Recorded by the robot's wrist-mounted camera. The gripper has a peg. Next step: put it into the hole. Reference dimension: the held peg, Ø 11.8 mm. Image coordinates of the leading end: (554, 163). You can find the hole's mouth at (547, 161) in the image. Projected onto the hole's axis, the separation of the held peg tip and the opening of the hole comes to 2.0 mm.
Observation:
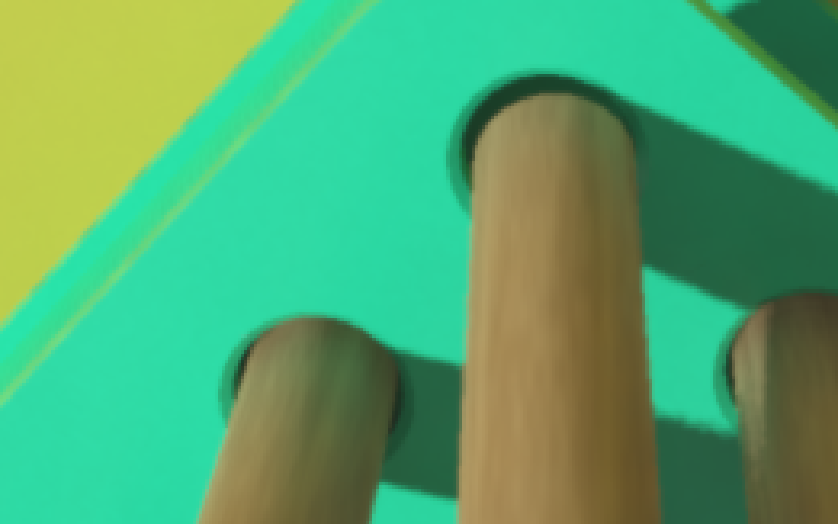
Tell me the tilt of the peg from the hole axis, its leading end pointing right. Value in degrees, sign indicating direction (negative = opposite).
-3

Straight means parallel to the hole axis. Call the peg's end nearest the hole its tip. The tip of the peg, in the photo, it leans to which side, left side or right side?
left

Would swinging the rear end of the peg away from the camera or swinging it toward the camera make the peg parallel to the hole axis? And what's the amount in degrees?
toward, 8 degrees

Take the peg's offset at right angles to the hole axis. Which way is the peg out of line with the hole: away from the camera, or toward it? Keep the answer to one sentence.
It is out of line toward the camera.

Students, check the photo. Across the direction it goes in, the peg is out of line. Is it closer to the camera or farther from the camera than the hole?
Closer
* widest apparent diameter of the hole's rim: 178 px
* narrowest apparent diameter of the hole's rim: 162 px
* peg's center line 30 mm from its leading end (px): (558, 436)
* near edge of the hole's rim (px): (553, 79)
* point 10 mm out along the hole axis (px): (543, 222)
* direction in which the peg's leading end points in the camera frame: [-0.03, -0.43, 0.90]
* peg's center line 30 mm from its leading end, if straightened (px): (540, 377)
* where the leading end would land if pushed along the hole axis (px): (555, 151)
